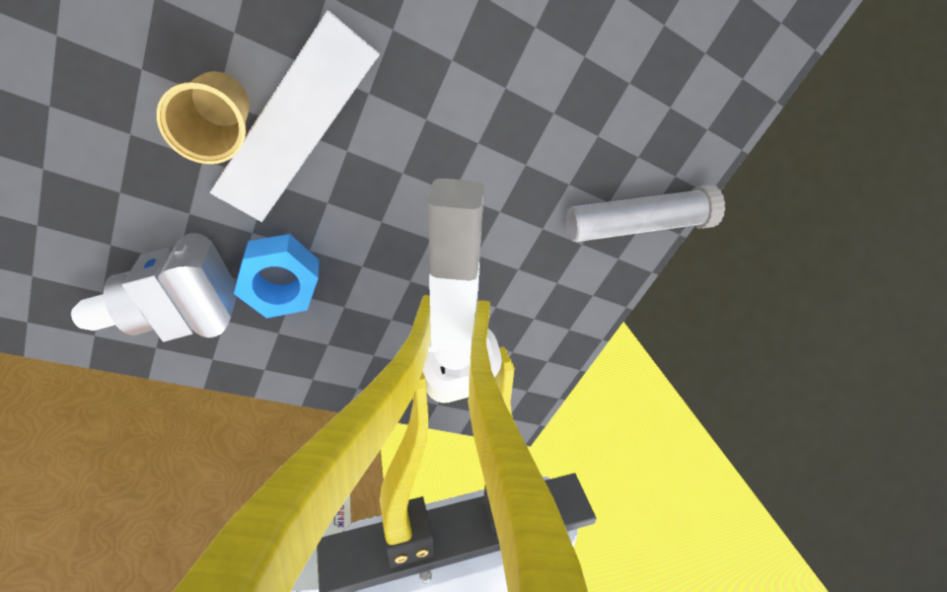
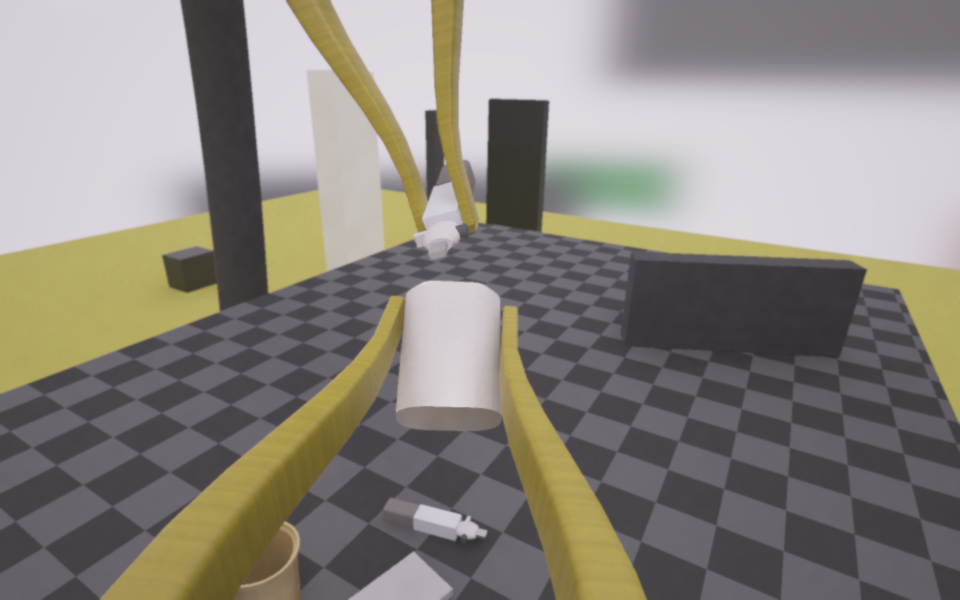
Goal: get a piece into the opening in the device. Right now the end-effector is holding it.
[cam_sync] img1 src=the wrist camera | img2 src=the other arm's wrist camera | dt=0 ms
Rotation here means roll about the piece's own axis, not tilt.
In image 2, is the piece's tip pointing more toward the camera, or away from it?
toward
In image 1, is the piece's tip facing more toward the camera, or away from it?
away
